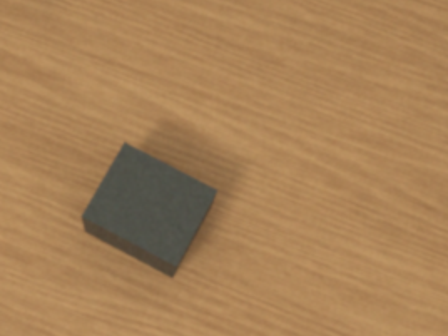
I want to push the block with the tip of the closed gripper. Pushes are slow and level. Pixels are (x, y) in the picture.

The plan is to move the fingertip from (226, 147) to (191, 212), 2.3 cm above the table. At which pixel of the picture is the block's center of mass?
(149, 211)

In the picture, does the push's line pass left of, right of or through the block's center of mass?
Right of it

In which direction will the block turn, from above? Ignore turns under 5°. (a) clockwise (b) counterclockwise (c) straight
a
